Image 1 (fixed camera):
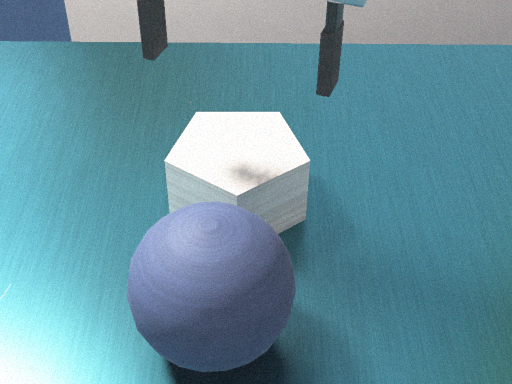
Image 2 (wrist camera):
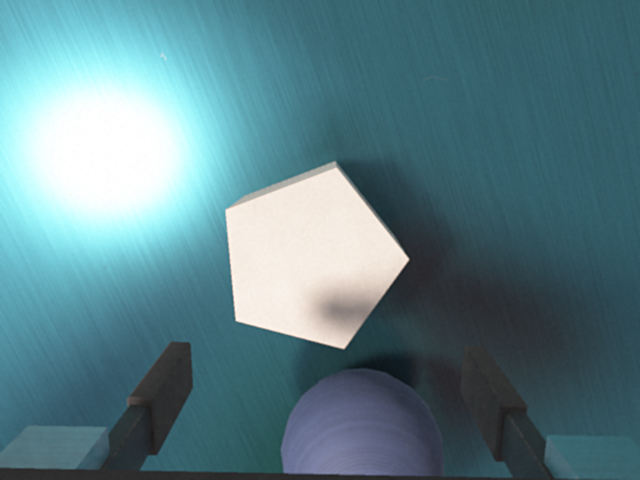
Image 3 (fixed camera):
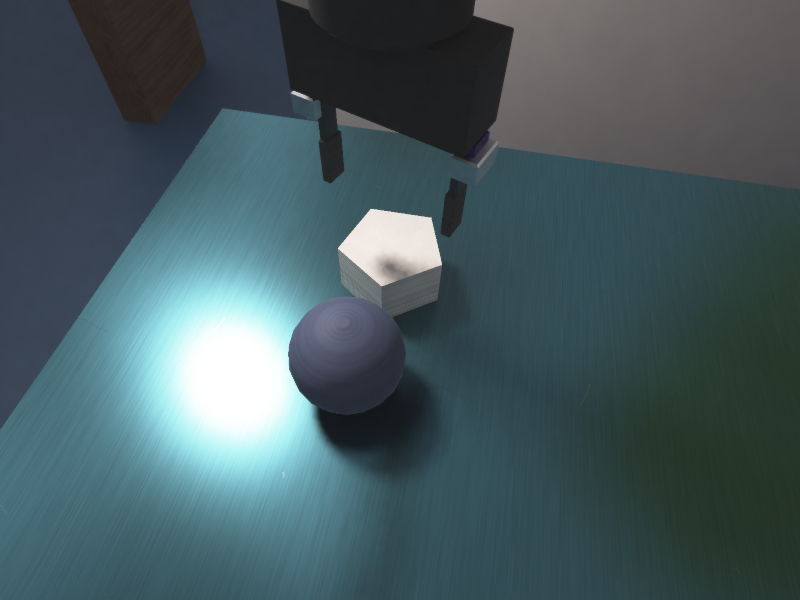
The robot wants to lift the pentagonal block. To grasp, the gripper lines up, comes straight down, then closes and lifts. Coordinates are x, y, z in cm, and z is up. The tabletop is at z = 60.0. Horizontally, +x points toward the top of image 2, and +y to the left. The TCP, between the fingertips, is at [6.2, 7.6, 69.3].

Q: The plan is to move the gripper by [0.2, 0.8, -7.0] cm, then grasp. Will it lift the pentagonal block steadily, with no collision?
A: Yes.

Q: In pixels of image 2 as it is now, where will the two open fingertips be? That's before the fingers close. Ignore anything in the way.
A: [219, 281] and [396, 284]

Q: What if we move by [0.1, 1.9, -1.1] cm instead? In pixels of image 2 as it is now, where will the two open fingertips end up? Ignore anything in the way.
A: [138, 343] and [386, 347]

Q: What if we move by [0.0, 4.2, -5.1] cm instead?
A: [121, 300] and [314, 302]

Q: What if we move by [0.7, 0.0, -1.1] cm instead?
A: [201, 324] and [452, 328]

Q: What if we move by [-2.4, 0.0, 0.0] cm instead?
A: [197, 442] and [455, 446]

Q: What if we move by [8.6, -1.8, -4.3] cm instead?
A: [269, 58] and [498, 59]

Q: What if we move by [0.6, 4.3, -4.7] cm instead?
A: [111, 287] and [309, 290]
